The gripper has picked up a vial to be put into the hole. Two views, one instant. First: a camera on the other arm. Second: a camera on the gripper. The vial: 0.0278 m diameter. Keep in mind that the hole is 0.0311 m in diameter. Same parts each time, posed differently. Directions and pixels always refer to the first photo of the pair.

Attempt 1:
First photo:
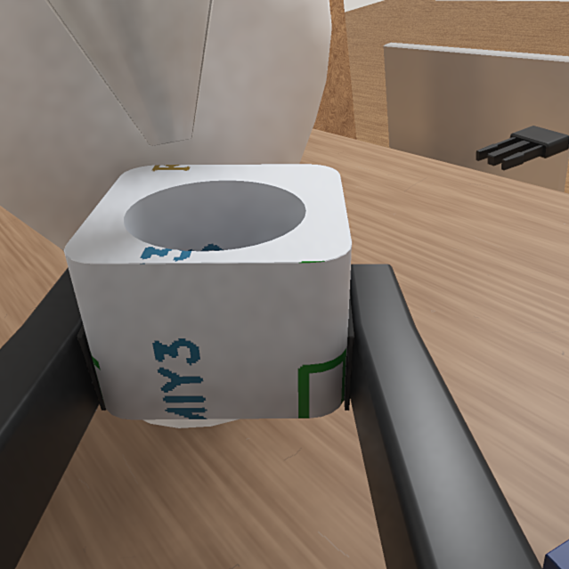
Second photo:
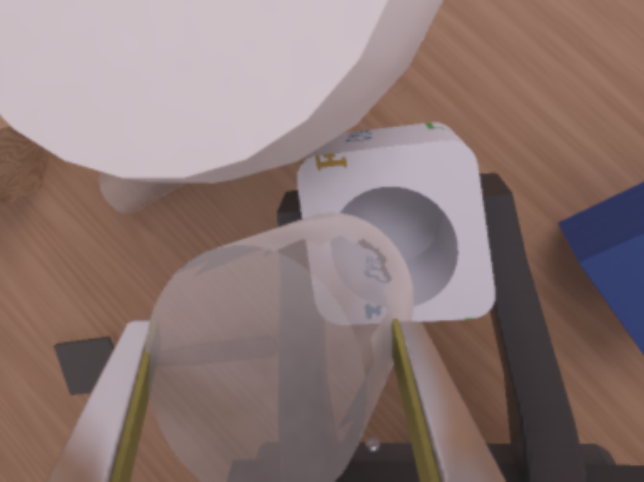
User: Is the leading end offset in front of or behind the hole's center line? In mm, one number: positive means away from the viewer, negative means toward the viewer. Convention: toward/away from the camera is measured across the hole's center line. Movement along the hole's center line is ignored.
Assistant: +2.3

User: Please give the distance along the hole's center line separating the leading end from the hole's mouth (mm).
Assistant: 11.5

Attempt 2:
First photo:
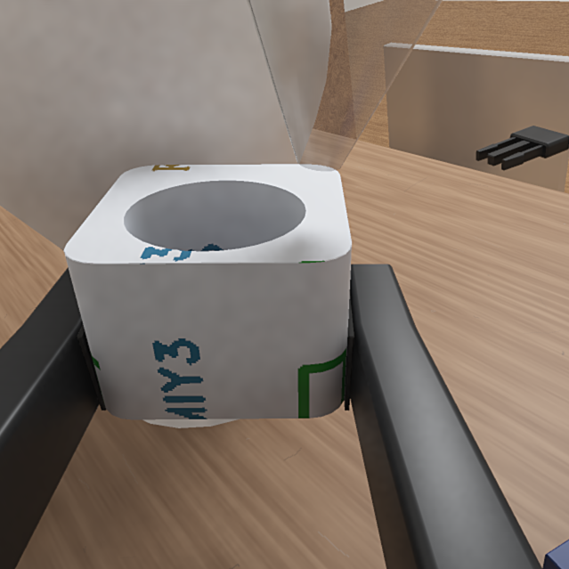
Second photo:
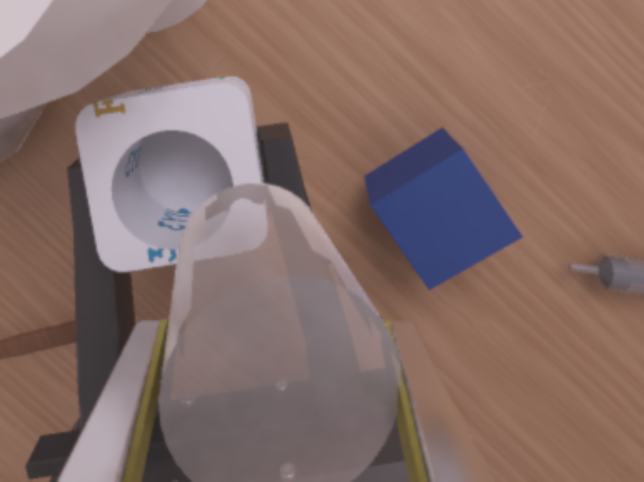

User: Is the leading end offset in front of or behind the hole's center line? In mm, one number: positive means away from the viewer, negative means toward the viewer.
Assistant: -6.7

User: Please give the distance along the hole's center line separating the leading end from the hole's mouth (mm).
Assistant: 10.1

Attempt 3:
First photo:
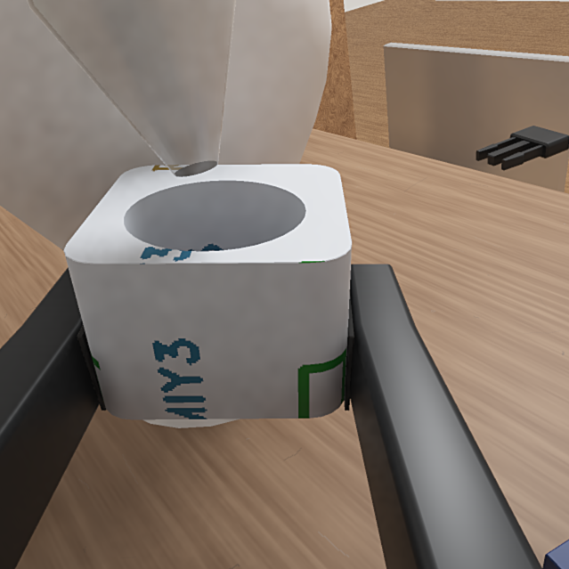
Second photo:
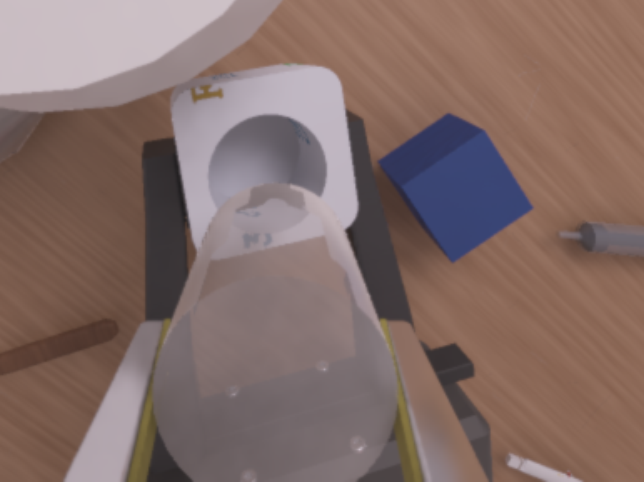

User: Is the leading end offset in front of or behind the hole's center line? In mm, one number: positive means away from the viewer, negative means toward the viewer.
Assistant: -6.3

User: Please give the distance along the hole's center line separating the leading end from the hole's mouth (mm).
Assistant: 9.7

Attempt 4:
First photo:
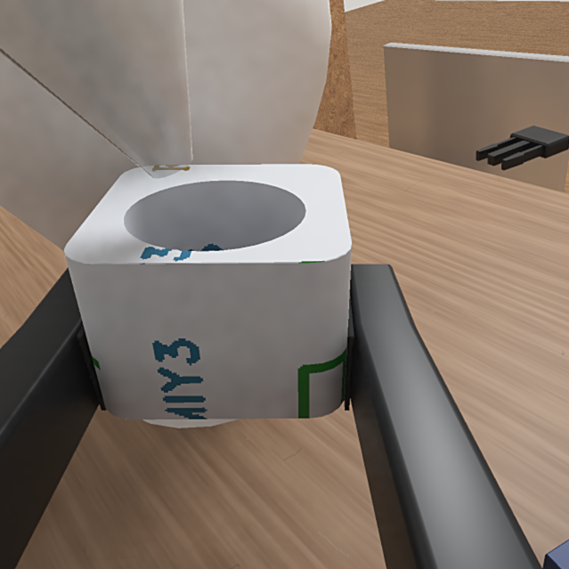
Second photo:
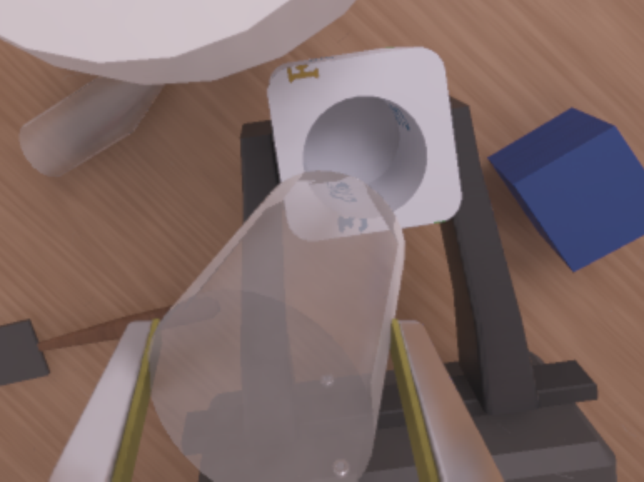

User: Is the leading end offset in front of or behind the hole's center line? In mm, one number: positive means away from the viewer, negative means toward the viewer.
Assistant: -3.9

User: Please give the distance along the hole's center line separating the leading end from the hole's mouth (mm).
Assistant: 9.4

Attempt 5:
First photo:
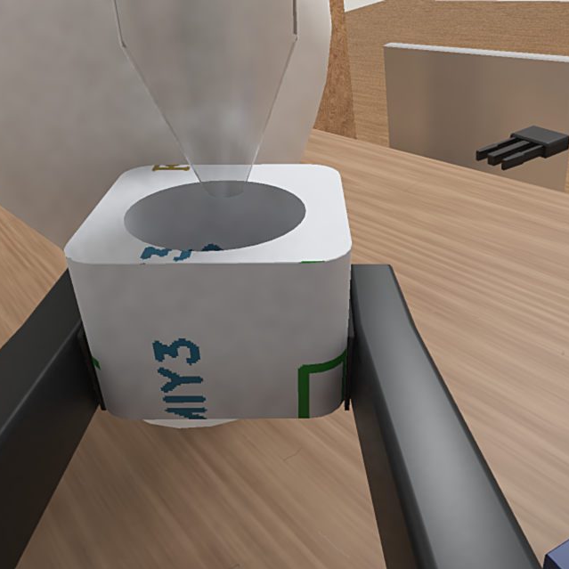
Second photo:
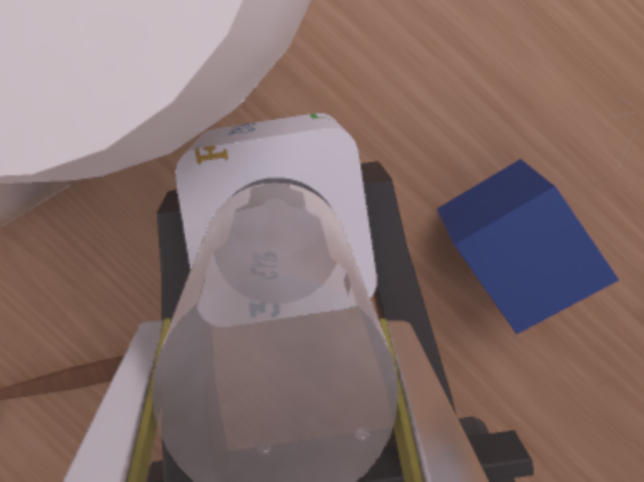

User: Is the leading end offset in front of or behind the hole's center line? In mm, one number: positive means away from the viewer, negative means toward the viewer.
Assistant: +7.1

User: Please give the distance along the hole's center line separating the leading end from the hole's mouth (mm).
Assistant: 1.0
